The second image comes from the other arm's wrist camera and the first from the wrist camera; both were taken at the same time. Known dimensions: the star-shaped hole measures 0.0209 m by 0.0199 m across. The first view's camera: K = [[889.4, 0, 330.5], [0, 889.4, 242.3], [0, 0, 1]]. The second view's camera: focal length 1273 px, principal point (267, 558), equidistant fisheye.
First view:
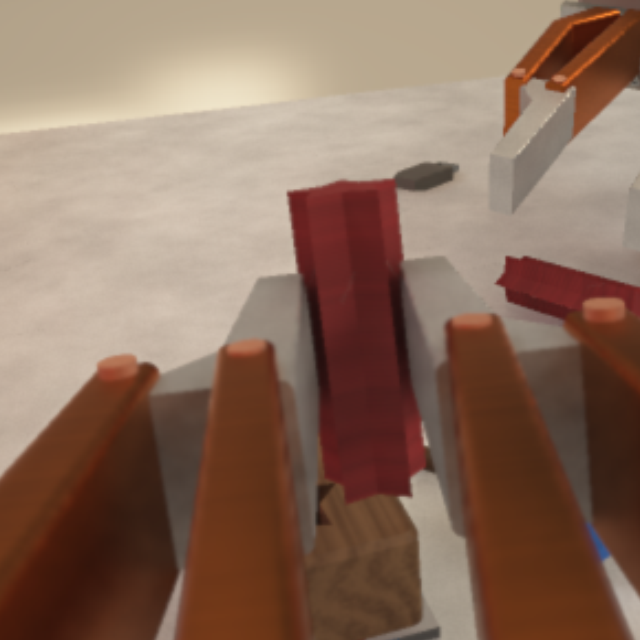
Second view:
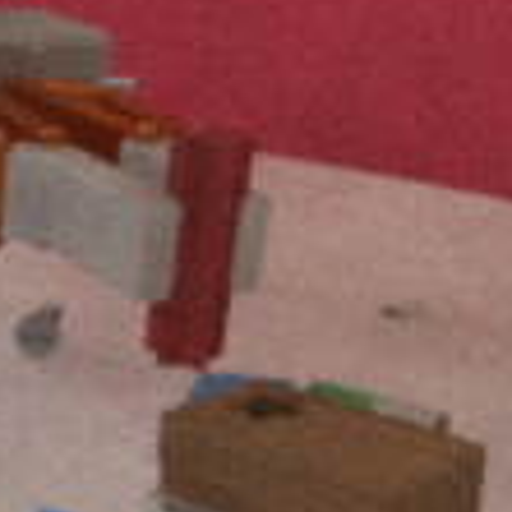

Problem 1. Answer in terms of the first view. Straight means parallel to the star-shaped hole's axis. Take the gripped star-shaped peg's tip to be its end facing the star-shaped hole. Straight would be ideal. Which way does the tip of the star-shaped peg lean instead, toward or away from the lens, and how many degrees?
Toward the lens, 9°
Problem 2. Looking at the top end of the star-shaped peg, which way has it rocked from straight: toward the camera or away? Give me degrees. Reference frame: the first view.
Away from the camera, 9°
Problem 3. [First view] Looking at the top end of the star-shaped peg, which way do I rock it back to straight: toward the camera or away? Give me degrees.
Toward the camera, 9°
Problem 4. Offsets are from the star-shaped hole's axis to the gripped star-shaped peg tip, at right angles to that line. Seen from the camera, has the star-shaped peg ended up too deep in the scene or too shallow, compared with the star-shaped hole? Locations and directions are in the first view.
Too shallow
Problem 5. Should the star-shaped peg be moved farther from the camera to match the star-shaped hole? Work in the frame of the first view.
Yes
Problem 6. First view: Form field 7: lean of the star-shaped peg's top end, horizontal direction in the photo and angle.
Left, 2°
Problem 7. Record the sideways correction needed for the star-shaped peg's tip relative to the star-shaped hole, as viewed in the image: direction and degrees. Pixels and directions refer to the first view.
Left, 2°
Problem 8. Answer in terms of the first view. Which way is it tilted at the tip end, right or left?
right
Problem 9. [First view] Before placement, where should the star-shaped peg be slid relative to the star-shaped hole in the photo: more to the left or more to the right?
It should be slid more to the left.
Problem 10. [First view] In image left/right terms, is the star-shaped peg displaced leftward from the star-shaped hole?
No
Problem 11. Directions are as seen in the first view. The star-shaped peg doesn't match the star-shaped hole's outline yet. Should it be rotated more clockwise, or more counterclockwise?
It should be rotated more counterclockwise.
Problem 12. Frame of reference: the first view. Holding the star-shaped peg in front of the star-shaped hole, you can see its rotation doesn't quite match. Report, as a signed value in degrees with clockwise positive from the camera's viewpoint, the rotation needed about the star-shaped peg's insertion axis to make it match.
-14 degrees
